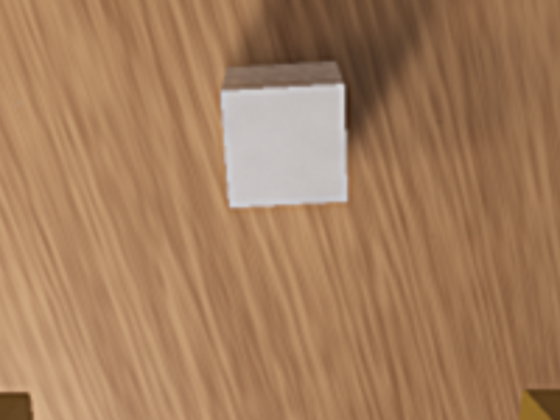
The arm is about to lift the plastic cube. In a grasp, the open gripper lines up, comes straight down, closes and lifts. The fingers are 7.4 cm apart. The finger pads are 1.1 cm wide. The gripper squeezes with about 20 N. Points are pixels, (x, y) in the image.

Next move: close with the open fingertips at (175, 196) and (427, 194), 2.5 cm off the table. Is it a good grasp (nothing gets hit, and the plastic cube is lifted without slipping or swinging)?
Yes
